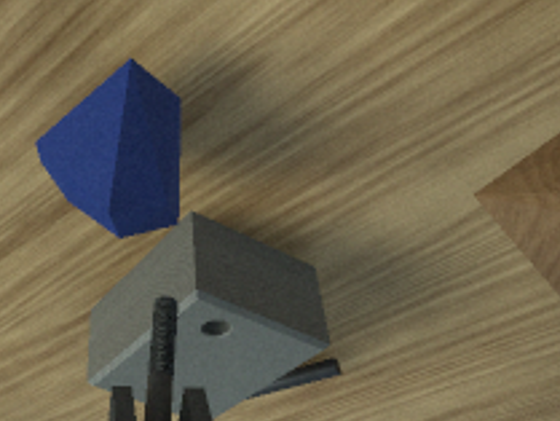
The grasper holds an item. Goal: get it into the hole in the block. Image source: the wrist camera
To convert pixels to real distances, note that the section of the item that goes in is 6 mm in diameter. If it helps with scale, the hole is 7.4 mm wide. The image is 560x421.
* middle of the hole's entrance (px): (216, 329)
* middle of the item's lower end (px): (166, 302)
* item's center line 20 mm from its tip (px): (161, 372)
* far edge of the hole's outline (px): (216, 337)
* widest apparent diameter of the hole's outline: 28 px
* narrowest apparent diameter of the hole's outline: 16 px
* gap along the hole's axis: 5 mm
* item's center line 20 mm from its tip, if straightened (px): (168, 373)
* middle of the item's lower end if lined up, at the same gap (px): (217, 344)
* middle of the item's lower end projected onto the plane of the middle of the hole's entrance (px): (165, 287)
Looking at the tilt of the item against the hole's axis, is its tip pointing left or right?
right
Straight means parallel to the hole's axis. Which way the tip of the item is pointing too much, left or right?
It points too much to the right.
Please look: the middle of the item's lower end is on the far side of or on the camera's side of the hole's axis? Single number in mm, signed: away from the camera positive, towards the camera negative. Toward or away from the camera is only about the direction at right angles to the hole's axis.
-19
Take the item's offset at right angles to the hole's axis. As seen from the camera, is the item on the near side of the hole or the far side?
near
